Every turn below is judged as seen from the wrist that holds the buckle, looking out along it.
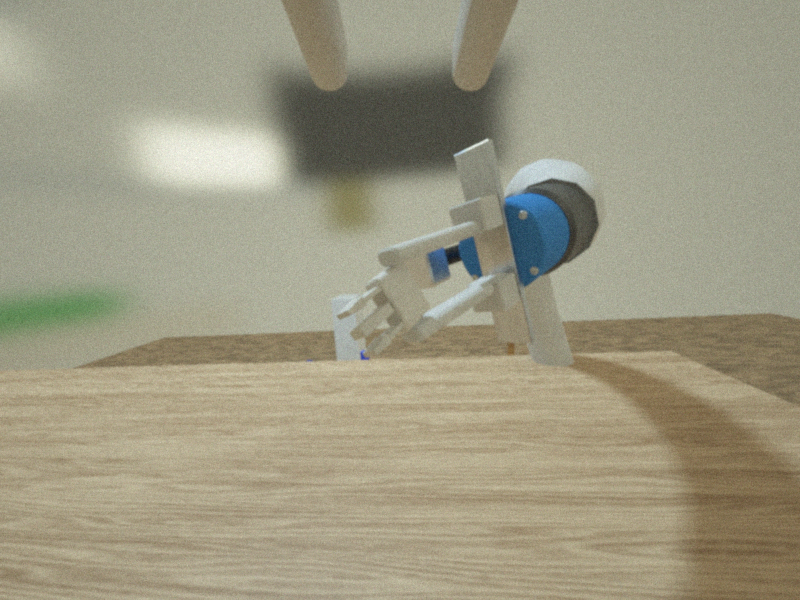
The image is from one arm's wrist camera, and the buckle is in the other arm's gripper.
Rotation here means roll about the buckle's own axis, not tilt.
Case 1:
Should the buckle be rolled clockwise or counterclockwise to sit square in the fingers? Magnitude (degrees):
counterclockwise, 12 deg
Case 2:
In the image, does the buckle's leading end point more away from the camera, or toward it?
toward
